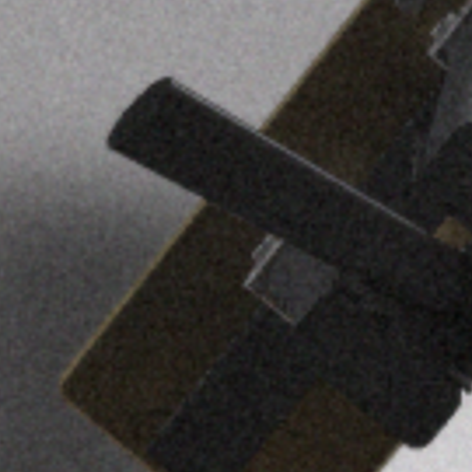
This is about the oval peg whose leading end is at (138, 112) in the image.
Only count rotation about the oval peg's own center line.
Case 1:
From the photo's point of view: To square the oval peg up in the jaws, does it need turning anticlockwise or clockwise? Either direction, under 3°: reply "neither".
anticlockwise

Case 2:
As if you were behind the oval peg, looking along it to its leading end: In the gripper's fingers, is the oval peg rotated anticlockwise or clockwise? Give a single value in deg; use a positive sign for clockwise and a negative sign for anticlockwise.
-7
